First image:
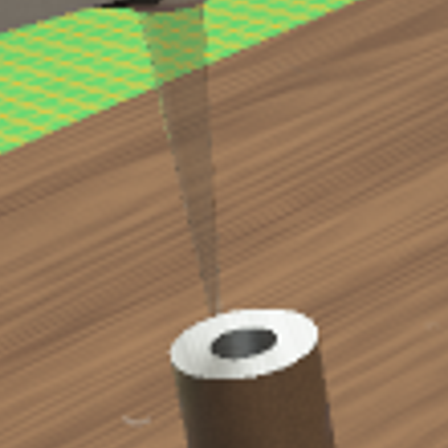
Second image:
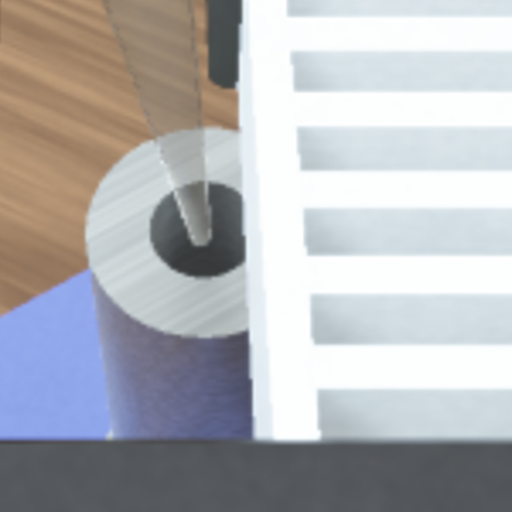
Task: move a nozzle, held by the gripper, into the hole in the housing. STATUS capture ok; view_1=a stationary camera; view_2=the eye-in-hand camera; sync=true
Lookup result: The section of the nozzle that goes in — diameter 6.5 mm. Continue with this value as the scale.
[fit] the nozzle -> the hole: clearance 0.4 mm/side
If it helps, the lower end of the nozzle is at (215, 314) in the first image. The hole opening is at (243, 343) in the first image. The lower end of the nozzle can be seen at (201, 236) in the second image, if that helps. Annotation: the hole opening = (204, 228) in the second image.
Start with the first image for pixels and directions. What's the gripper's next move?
Tilt the nozzle's upper end 4.1° to the near side, pivoting on its tip. Move the nozzle 2.4 mm right and 1.2 mm to the near side. Then push it straight in.
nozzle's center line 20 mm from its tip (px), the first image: (188, 129)
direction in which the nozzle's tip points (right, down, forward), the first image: [0.12, 0.90, 0.42]
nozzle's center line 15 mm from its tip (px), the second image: (170, 98)
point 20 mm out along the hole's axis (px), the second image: (189, 41)
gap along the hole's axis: 3.3 mm
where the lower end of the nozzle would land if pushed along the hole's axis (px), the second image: (203, 265)
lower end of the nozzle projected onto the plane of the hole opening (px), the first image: (220, 341)
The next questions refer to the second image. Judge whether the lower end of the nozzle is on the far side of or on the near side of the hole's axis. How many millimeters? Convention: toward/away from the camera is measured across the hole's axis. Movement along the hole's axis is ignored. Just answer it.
near side, 2.6 mm
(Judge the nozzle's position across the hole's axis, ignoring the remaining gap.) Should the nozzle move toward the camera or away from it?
away
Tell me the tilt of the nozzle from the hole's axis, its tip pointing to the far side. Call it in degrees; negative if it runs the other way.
0.0
